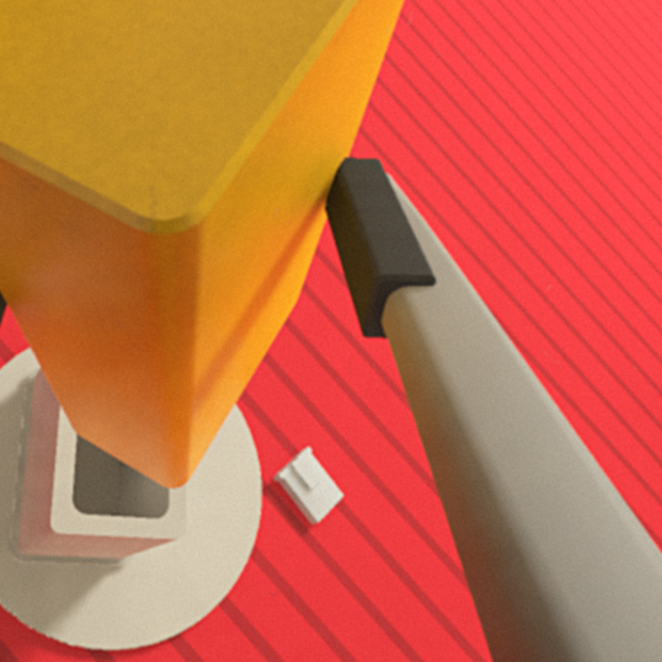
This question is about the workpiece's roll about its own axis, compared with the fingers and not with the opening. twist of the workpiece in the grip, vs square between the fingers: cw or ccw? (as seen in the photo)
cw

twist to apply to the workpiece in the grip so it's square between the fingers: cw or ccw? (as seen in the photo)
ccw

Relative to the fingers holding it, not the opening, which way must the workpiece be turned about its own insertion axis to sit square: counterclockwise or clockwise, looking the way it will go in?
Counterclockwise

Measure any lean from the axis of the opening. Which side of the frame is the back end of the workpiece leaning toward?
Left

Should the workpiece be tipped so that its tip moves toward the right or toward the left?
Its tip should move toward the left.

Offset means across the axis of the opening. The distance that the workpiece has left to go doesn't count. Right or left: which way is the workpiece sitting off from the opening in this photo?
left

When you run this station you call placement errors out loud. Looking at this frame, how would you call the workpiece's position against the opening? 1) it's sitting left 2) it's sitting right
1

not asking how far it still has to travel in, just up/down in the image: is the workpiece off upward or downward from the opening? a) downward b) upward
a

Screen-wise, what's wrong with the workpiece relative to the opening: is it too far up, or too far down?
It's too far down on the screen.

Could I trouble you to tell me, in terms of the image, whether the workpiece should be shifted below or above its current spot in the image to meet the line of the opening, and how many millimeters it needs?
Above, 3 mm

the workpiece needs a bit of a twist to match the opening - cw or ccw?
ccw

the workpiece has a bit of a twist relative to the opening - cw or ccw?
cw
